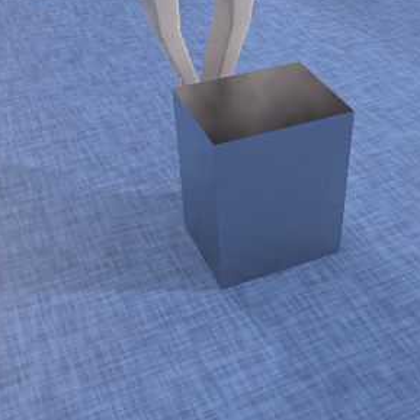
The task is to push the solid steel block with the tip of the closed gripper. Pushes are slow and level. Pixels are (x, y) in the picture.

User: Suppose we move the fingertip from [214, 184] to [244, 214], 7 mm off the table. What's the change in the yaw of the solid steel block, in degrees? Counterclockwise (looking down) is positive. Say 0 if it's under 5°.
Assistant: 0
